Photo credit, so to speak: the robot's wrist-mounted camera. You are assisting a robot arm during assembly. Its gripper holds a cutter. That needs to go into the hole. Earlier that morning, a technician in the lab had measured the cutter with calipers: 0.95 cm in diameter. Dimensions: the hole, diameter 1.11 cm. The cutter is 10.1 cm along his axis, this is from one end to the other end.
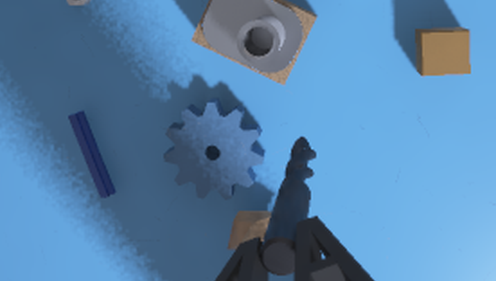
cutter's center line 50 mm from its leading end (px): (296, 188)
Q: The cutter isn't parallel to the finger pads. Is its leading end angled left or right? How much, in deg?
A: right, 1 degree
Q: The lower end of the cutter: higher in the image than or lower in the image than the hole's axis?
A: lower
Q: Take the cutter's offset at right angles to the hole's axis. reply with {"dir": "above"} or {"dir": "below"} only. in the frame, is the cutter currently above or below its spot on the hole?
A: {"dir": "below"}
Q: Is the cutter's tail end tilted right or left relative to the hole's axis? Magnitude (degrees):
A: left, 1 degree
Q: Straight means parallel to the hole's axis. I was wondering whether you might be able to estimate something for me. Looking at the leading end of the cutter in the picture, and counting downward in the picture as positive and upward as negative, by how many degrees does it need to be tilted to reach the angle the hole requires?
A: -2°
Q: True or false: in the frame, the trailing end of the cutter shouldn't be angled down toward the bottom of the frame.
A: False
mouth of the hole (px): (258, 41)
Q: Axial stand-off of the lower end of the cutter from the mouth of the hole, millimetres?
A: Hard to tell from nearly end-on: probably 0 to 13 mm. A look from the side would help.
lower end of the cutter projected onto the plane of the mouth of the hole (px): (304, 147)
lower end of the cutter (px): (304, 148)
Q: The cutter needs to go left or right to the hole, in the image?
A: Left
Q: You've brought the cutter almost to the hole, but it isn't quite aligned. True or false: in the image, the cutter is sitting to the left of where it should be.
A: False
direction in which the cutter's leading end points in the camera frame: [0.09, -0.08, 0.99]
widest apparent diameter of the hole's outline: 30 px
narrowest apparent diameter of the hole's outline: 29 px
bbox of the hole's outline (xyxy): [243, 27, 273, 56]
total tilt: 2 degrees
